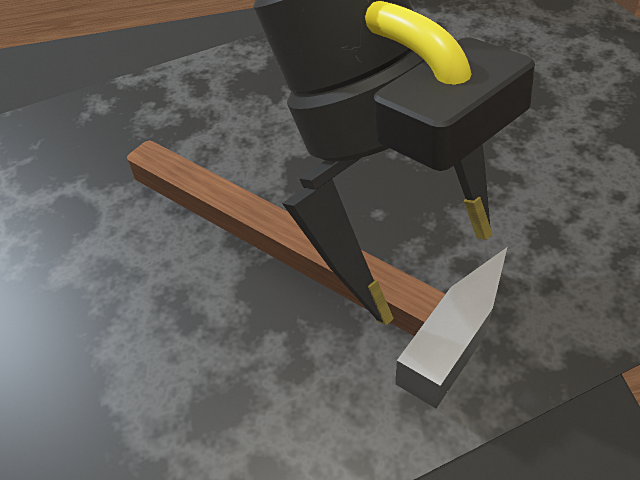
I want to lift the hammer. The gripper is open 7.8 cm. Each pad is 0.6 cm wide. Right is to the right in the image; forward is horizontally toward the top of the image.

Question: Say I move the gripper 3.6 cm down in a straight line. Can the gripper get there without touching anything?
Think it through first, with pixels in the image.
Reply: Path of the gripper's tip: (437, 276) to (432, 312)
Height above the table: 2.6 cm to -1.0 cm
After 2.5 cm, a finger hits the table at (472, 263).
Answer: No
